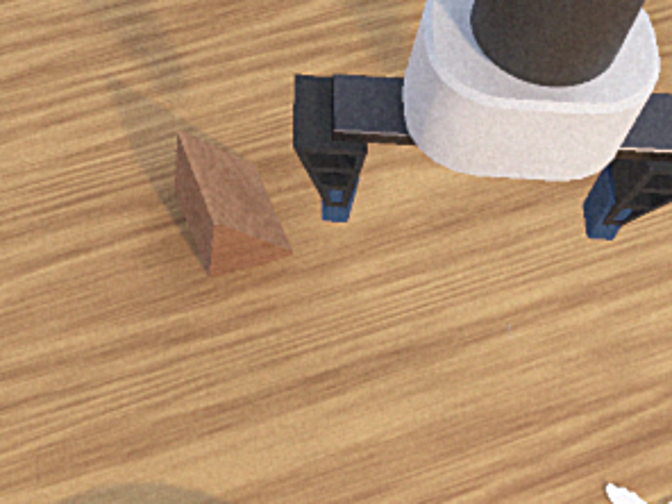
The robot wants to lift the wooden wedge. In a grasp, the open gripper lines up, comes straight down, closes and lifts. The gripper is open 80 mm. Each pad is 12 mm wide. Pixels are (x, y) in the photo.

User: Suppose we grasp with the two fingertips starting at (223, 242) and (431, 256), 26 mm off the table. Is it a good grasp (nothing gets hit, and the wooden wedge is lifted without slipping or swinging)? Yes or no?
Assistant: No
